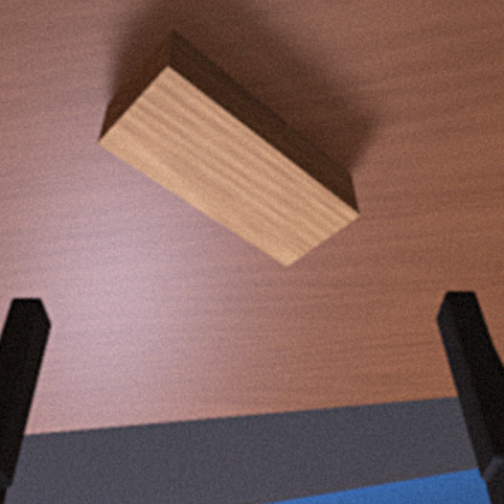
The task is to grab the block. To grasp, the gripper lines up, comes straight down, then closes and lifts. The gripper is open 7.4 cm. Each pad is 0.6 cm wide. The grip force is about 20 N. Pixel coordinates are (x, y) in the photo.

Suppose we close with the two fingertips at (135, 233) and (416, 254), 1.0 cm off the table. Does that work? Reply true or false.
false
